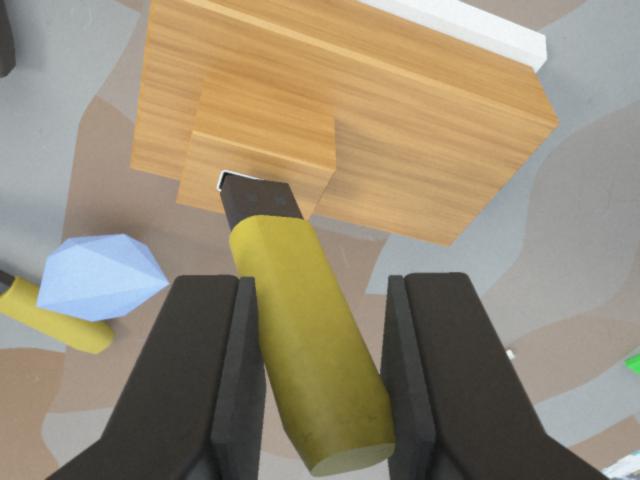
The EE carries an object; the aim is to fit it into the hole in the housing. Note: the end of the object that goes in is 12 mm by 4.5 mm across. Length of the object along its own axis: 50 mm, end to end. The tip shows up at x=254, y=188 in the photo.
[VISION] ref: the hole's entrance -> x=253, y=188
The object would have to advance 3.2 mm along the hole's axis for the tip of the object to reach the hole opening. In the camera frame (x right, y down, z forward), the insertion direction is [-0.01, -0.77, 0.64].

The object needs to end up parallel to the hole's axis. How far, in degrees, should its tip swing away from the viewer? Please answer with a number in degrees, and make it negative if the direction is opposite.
-6
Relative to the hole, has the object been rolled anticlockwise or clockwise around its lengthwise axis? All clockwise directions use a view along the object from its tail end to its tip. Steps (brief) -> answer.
Across its tip, its midline runs from x=222, y=184 to x=284, y=191
Matched to the hole, that would run from x=221, y=186 to x=285, y=190
So it's rolled about 4° clockwise
Answer: clockwise
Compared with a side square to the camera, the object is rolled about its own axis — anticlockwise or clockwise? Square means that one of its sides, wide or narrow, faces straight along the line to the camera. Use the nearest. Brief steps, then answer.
Across its tip, its midline runs from x=222, y=184 to x=284, y=191
Square to the camera, that would run from x=222, y=199 to x=285, y=176
So it's rolled about 34° clockwise
Answer: clockwise
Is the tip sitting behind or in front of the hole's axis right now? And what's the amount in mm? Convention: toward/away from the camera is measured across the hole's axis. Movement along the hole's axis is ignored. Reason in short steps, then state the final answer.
Tip at x=254, y=188, hole at x=253, y=188
Gap along the axis ≈ 3.2 mm
Pushed straight in, it lands at x=255, y=175
Its miss has a component of 12.5 px toward the viewer
Scale that way ≈ 3.87 px/mm
Offset = 12.5 / 3.87 = 3.2 mm
Answer: in front, 3.2 mm
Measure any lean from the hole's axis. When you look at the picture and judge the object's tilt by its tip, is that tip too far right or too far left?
The tip is too far left.
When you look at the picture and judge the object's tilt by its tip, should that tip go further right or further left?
The tip should go further right.
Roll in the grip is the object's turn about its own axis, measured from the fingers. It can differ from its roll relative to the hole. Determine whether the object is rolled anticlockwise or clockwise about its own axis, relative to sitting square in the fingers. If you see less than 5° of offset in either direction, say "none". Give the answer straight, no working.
clockwise
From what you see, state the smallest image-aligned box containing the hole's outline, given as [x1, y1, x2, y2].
[218, 170, 288, 204]
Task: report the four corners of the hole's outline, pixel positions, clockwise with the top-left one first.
x=223, y=170, x=288, y=187, x=280, y=204, x=218, y=188
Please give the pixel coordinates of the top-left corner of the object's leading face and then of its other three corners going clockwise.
x=225, y=174, x=288, y=182, x=280, y=200, x=218, y=194
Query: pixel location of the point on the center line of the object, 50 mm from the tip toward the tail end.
x=355, y=458
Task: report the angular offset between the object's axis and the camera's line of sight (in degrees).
42°
